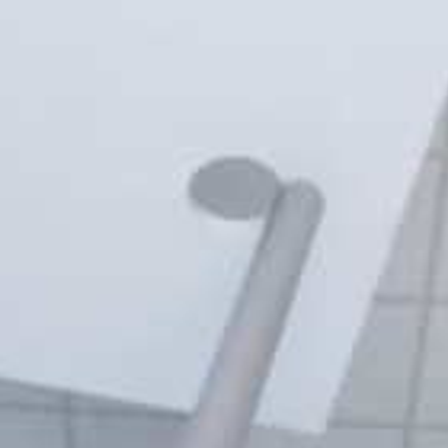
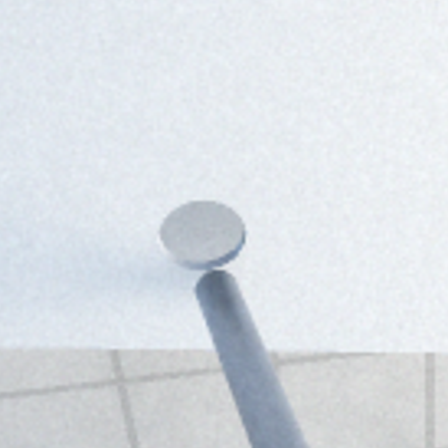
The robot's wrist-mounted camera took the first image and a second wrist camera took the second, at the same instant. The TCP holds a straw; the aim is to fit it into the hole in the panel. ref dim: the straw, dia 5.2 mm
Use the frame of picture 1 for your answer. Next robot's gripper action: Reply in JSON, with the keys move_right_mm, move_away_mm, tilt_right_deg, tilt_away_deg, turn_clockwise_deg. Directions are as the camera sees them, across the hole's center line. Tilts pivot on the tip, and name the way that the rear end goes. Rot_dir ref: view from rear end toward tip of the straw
{"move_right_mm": -6.8, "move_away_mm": 0.7, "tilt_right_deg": 10, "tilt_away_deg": 9, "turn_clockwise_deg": 0}
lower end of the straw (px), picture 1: (300, 201)
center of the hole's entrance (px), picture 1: (235, 194)
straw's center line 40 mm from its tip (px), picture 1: (216, 434)
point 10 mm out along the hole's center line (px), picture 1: (232, 256)
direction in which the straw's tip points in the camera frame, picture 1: [0.15, -0.47, 0.87]
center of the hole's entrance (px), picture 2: (202, 236)
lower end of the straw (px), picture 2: (216, 289)
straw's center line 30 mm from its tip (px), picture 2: (274, 433)
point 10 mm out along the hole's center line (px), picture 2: (207, 291)
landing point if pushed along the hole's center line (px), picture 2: (215, 280)
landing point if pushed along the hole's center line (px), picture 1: (300, 191)
